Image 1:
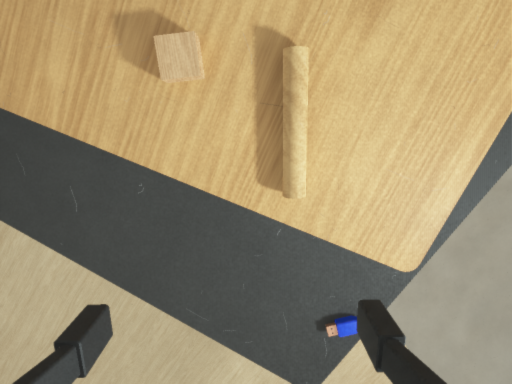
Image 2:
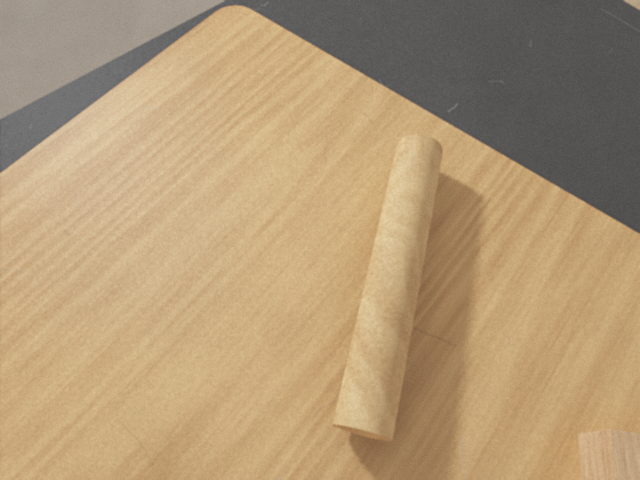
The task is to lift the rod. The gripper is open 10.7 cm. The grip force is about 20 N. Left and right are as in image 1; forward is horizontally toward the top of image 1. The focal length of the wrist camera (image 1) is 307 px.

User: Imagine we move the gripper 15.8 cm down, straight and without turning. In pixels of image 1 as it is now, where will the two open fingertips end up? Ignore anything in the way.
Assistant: [187, 212] and [301, 210]

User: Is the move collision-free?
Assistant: No

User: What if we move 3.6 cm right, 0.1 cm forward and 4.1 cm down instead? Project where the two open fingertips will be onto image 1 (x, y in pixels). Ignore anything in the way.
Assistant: [207, 271] and [396, 268]
